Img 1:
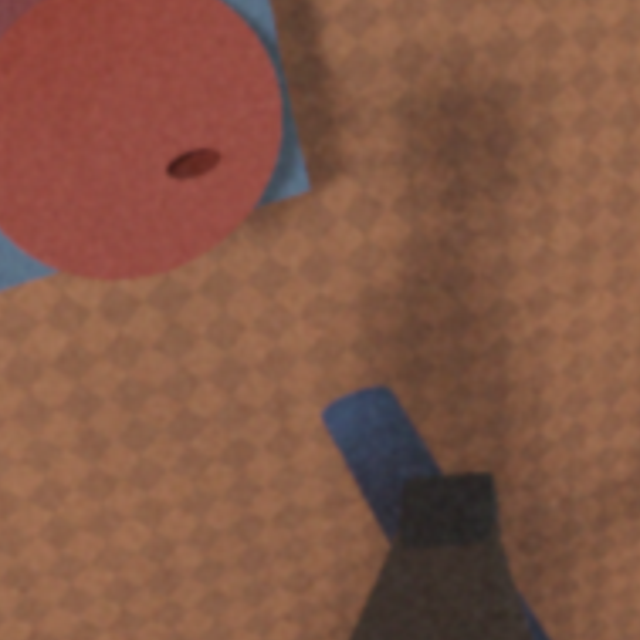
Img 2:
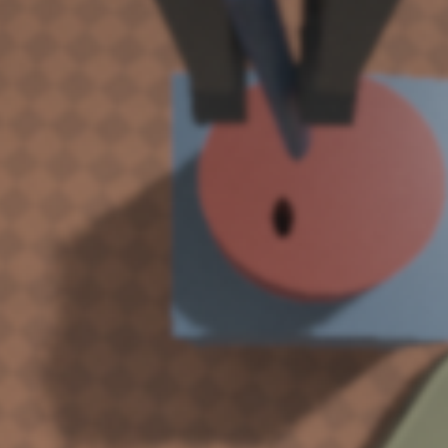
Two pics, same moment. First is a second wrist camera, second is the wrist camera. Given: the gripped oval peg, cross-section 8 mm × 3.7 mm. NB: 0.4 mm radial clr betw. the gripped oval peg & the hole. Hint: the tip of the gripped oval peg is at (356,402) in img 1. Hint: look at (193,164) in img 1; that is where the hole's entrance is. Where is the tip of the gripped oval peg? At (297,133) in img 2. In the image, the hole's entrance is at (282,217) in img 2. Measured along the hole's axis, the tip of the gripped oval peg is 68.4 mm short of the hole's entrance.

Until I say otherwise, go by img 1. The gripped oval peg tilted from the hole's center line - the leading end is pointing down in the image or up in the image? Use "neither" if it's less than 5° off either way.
Up

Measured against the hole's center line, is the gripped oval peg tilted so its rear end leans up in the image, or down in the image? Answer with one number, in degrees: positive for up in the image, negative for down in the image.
-7.2

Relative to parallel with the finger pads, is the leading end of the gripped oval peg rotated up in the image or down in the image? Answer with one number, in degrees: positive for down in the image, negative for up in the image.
-7.0

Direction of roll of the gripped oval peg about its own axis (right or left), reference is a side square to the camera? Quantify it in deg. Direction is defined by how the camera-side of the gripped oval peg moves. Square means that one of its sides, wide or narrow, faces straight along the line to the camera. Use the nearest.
12.8° right

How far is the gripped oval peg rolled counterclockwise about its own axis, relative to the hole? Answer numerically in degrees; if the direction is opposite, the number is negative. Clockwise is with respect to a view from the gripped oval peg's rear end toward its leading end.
0.0

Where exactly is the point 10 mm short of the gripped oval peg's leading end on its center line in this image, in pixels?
(392,466)

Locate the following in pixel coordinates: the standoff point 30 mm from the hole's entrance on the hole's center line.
(248,247)

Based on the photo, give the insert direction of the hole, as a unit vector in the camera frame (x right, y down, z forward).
[-0.43, -0.29, 0.86]

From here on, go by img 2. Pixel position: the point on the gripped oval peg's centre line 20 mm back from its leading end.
(280,82)

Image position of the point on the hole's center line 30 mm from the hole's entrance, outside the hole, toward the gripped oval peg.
(287,188)

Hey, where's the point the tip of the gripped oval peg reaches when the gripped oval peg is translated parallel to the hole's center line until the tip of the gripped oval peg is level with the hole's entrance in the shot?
(282,218)

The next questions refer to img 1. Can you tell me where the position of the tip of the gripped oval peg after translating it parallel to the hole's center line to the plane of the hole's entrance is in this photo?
(194,163)

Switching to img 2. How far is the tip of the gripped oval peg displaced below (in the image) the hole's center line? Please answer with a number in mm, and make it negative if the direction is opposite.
+0.1
